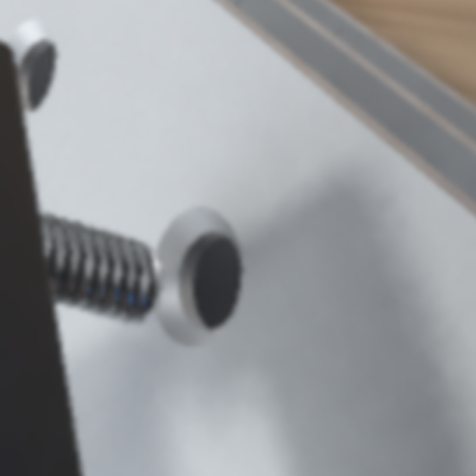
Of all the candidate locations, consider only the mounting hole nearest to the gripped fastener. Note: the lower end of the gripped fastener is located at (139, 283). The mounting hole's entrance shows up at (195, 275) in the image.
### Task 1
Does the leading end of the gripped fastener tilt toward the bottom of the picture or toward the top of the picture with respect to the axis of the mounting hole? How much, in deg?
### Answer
1.0° up

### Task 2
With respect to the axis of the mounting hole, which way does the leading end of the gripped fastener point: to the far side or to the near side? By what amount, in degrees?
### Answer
1.4° to the near side

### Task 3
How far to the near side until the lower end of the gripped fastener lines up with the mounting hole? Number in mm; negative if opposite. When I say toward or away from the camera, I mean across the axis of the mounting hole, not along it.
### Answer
2.1

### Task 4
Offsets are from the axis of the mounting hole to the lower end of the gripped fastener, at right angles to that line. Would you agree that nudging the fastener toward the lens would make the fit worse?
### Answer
No

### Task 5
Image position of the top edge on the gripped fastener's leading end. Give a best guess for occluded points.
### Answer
(146, 243)

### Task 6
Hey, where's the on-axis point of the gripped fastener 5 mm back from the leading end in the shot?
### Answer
(83, 267)

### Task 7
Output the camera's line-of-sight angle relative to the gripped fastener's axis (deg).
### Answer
52.8

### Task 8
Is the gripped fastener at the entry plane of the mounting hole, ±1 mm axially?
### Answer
no

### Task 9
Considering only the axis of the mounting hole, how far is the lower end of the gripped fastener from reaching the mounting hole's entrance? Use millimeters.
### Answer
3.1 mm

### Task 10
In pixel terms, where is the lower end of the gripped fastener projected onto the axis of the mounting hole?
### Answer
(161, 264)

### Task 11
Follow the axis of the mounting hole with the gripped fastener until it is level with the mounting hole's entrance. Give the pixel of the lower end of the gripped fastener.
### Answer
(172, 293)

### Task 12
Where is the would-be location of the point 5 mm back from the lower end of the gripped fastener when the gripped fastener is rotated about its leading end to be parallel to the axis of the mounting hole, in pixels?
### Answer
(85, 266)
